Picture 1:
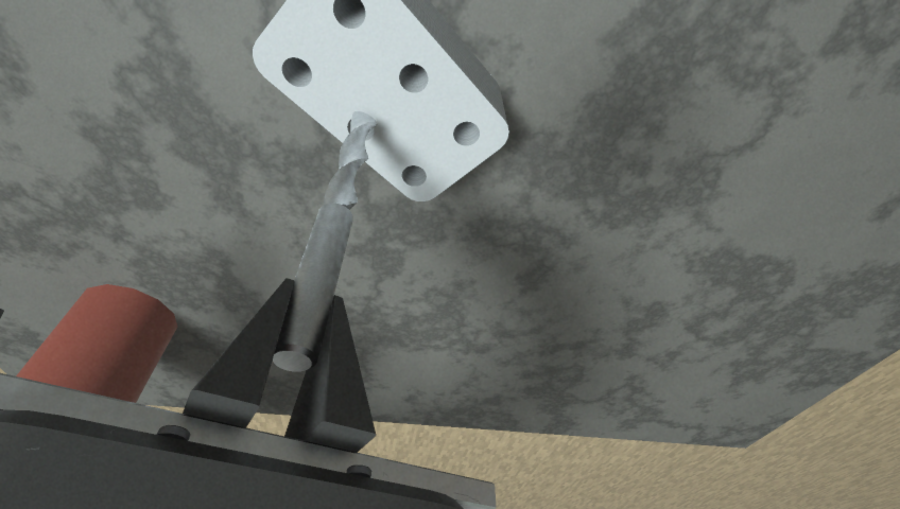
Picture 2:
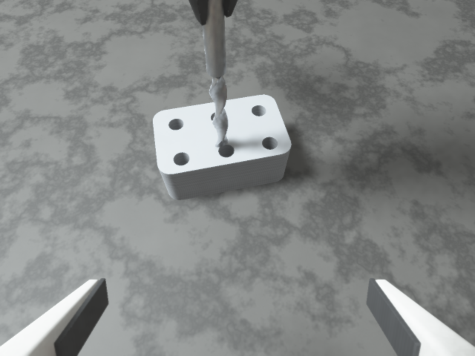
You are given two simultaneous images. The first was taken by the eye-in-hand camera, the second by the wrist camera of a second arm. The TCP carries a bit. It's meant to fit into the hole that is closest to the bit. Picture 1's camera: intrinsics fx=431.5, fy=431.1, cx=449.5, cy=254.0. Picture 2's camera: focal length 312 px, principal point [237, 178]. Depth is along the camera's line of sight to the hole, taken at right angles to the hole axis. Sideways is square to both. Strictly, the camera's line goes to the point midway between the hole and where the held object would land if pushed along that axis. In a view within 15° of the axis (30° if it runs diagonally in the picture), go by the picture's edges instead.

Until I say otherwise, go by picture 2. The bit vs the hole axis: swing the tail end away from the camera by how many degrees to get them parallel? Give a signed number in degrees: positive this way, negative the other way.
0

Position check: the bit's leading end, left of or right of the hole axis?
left

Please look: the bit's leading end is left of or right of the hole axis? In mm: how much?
3.3 mm left

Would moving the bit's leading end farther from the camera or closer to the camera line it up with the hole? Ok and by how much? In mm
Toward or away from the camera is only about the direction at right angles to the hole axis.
6.0 mm closer

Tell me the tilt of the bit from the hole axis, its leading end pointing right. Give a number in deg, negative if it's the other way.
0
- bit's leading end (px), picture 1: [365, 118]
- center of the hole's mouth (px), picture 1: [360, 129]
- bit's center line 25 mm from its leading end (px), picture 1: [356, 146]
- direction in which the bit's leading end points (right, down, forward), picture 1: [0.00, -0.69, 0.72]
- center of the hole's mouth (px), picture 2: [226, 150]
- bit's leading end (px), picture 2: [221, 143]
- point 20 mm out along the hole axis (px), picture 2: [225, 134]
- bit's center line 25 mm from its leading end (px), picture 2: [220, 122]
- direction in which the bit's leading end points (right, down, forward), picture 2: [0.00, 0.51, 0.86]
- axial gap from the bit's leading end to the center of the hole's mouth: 2.1 mm
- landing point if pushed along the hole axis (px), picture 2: [221, 145]
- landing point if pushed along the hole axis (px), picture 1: [365, 116]

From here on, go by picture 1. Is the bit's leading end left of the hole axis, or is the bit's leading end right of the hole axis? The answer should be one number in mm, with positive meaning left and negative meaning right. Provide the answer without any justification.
-0.6

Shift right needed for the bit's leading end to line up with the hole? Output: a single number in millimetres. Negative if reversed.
-0.6
